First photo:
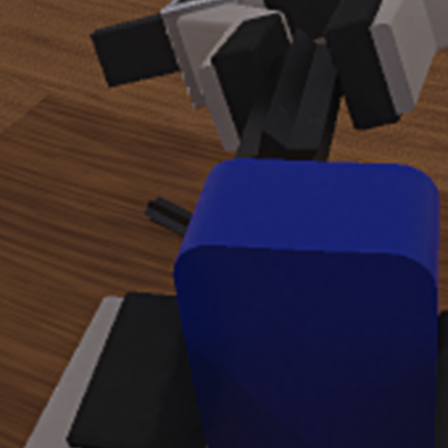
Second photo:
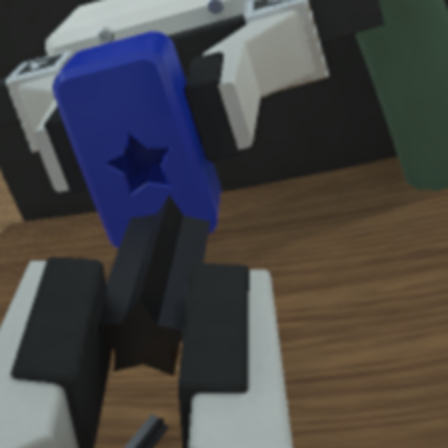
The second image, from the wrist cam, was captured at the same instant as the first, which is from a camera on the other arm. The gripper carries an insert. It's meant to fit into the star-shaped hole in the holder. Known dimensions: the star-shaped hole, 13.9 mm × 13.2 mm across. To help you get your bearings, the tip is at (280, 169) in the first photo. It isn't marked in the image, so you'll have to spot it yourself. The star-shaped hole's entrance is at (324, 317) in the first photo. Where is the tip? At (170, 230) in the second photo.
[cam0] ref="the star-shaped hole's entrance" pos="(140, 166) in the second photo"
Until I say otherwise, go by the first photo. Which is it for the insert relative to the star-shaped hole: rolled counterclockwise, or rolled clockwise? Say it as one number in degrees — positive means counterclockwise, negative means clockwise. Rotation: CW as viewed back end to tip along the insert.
-16.4
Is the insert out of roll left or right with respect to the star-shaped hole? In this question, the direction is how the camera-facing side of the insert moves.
Left
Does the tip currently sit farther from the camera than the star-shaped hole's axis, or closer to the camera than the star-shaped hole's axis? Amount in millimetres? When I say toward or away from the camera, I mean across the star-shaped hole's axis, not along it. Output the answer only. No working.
Farther, 2.5 mm
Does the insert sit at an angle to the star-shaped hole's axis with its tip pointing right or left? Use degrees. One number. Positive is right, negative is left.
-0.5
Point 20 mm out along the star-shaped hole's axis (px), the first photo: (341, 215)
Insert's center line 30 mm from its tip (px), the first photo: (309, 65)
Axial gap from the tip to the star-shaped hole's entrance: 30.7 mm
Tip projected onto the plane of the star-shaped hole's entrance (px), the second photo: (186, 156)
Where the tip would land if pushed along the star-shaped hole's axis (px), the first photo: (241, 314)
